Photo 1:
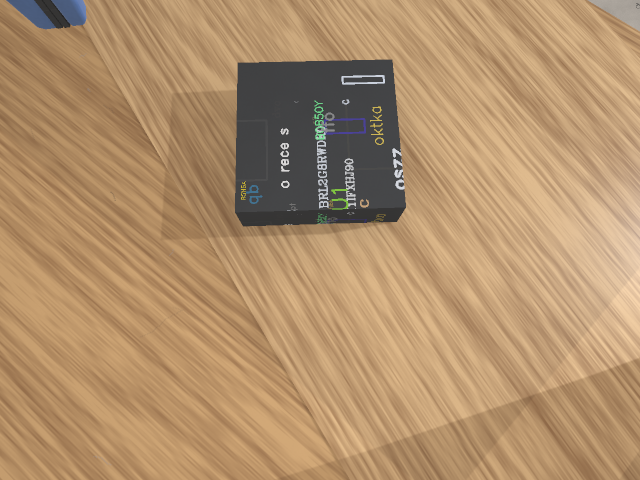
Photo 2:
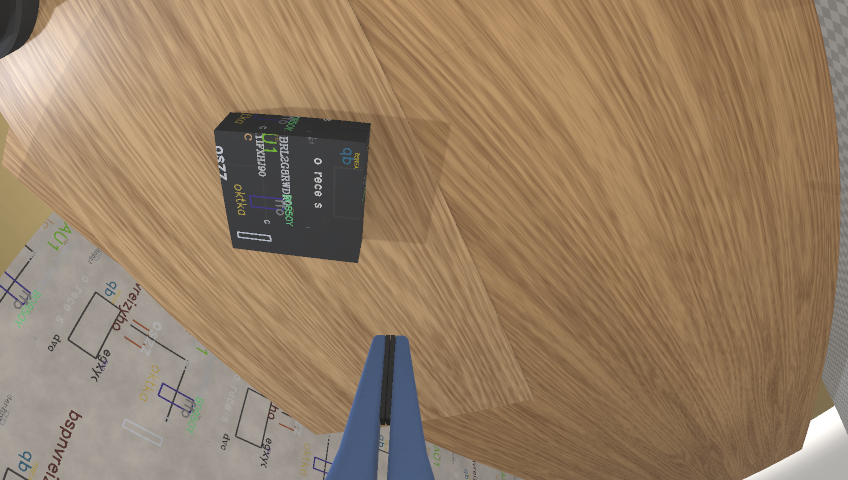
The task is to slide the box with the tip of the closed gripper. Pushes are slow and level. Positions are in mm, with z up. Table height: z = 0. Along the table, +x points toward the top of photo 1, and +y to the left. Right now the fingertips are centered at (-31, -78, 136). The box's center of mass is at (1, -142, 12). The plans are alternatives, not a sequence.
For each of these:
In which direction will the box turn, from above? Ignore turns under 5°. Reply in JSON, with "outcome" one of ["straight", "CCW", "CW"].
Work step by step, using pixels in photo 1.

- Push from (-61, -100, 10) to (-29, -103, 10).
Center of mass: (317, 142)
Path: (238, 252) to (246, 193)
Looking along the push, its line passes 36 mm left of the center of mass.
Pushing on the left turns it clockwise.
Answer: {"outcome": "CW"}

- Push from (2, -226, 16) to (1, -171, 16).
Center of mass: (317, 142)
Path: (470, 138) to (370, 139)
Looking along the push, its line passes 1 mm left of the center of mass.
That leaves almost no lever to turn it.
Answer: {"outcome": "straight"}

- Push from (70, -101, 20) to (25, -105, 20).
Center of mass: (317, 142)
Path: (248, 27) to (251, 96)
Looking along the push, its line passes 34 mm right of the center of mass.
Pushing on the right turns it counterclockwise.
Answer: {"outcome": "CCW"}
